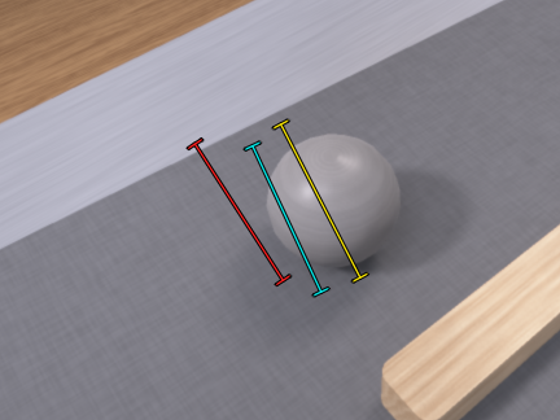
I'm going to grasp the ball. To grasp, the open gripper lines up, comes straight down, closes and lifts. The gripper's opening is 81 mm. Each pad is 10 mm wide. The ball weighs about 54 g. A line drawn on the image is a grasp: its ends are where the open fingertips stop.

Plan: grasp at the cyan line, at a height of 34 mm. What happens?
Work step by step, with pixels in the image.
Open fingertips: [252, 146] and [321, 291]
Way in: clear.
The fingers overlap it by 15 mm from their tips.
They meet a corner or a slope.
That's too steep for friction to hold.
Answer: It slips out as the fingers close.
